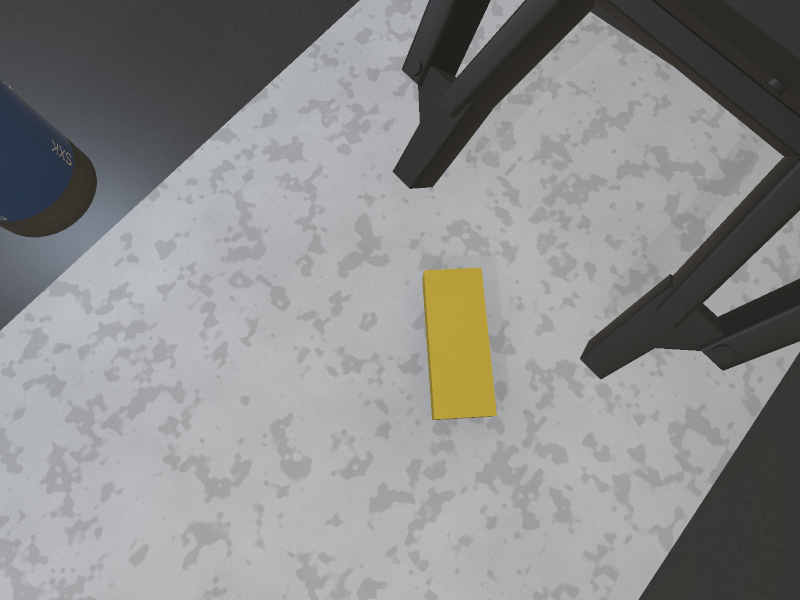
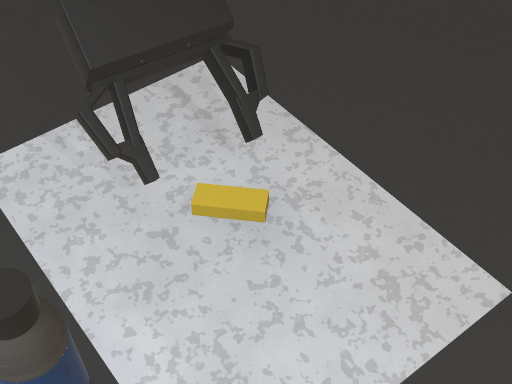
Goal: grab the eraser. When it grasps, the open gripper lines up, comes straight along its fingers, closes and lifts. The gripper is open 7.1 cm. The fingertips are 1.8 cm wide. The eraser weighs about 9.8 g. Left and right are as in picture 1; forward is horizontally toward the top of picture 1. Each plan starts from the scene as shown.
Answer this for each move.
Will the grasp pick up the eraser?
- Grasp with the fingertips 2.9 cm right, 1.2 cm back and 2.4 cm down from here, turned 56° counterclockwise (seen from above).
No.
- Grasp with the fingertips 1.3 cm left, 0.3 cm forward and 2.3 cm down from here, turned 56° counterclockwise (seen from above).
Yes.
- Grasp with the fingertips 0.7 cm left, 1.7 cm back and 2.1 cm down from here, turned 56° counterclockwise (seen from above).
Yes.
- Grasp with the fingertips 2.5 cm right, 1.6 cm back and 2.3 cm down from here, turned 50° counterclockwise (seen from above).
No.
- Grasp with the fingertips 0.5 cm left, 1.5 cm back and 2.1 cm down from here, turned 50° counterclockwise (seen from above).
Yes.
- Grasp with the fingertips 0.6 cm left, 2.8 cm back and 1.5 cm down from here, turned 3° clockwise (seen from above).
No.
